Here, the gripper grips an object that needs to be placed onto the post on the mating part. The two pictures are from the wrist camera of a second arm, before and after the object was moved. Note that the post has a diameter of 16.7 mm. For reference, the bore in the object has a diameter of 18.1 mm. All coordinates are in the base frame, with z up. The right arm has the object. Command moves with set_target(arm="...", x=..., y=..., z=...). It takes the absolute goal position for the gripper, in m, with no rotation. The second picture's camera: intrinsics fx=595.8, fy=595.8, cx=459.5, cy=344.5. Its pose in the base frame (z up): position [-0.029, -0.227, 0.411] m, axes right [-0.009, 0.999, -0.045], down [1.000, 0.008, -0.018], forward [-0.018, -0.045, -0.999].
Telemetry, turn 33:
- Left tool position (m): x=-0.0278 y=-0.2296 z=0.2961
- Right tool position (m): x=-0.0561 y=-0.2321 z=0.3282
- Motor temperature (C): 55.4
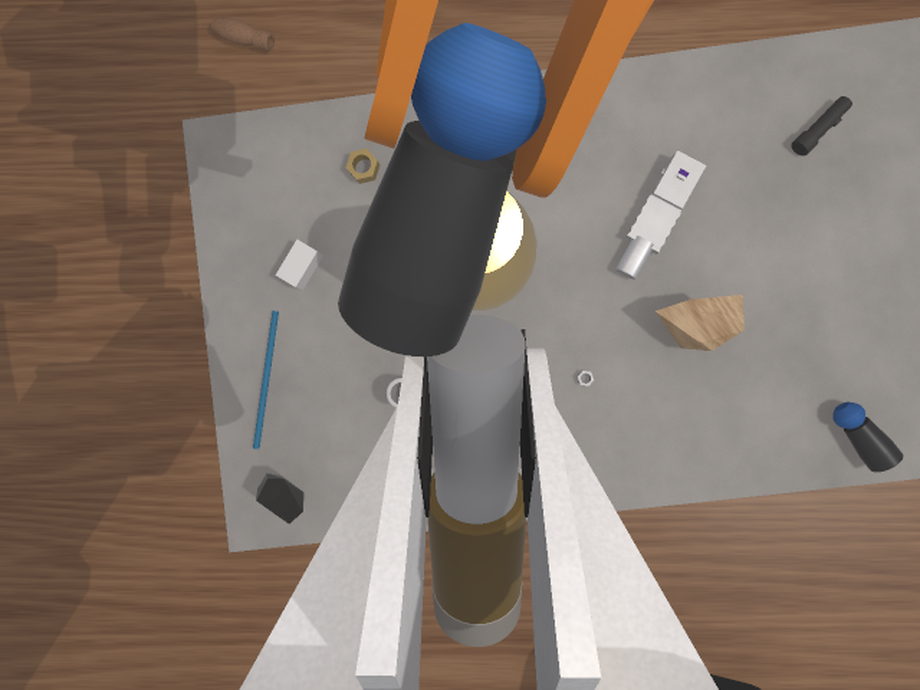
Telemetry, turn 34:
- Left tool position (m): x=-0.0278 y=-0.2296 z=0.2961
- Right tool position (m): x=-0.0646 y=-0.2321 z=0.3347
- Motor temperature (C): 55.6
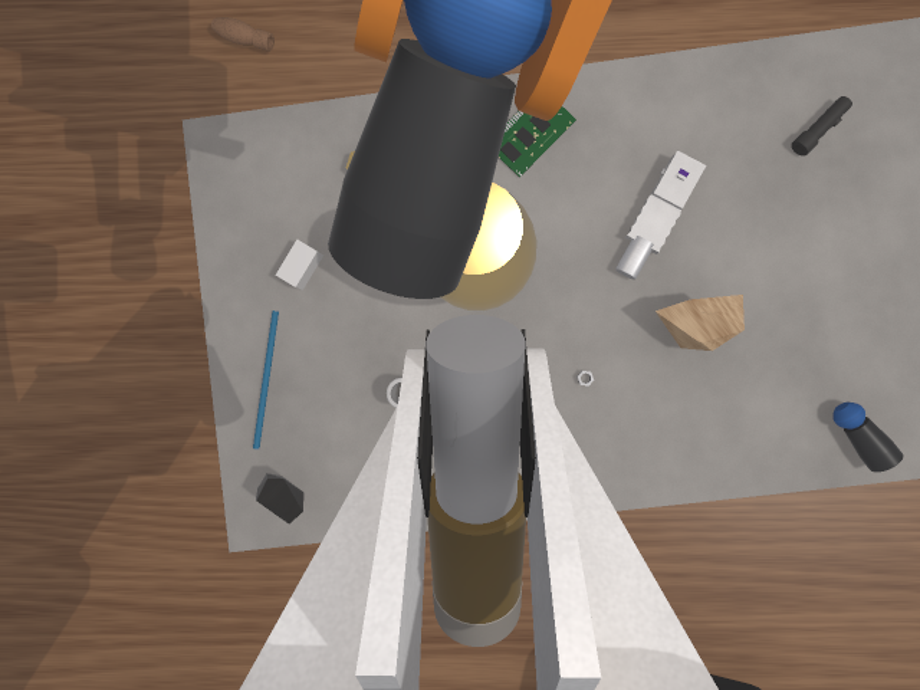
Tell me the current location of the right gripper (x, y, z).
x=-0.0646 y=-0.2321 z=0.3347
